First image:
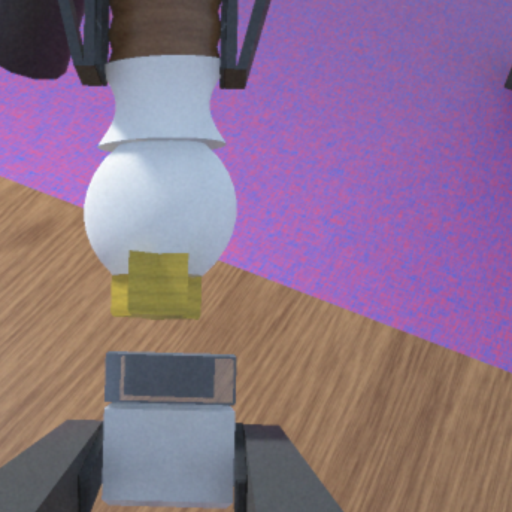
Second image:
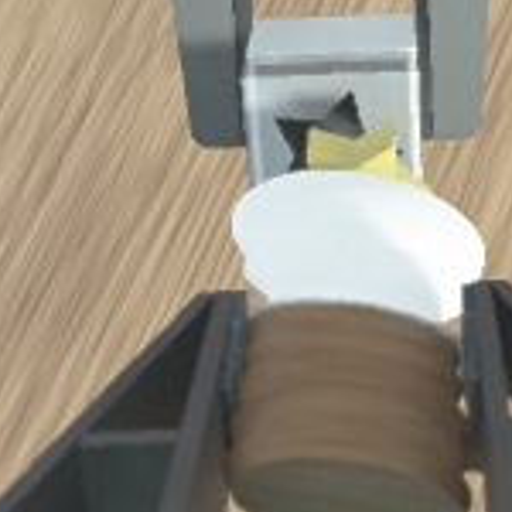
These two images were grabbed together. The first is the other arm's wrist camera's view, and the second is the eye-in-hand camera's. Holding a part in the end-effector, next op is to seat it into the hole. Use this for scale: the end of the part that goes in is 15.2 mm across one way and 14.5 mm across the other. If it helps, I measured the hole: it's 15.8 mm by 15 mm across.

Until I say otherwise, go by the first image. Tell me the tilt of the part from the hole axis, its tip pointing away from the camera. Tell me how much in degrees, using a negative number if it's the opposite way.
0
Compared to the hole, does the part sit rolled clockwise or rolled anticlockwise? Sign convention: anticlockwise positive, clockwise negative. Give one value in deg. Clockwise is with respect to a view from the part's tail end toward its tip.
-12
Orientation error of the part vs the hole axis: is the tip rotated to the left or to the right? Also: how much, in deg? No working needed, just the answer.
0°
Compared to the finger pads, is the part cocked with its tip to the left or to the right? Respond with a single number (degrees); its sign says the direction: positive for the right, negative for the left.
0
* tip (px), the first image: (156, 317)
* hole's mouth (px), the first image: (174, 355)
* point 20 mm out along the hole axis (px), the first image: (177, 235)
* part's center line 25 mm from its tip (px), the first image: (160, 167)
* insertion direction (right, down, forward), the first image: [-0.03, 1.00, 0.00]
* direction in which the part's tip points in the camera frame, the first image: [-0.03, 1.00, 0.01]
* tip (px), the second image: (360, 173)
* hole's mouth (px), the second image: (333, 154)
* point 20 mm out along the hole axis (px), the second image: (328, 224)
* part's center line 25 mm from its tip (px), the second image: (357, 267)
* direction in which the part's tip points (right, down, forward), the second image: [0.01, -0.36, 0.93]
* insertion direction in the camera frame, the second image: [0.00, -0.36, 0.93]
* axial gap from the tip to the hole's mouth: 6.3 mm
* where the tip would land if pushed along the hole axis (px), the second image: (361, 153)
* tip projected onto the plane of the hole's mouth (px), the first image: (155, 354)
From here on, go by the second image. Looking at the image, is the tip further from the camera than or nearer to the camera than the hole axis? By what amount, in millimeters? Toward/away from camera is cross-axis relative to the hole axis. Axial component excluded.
nearer, 0.3 mm
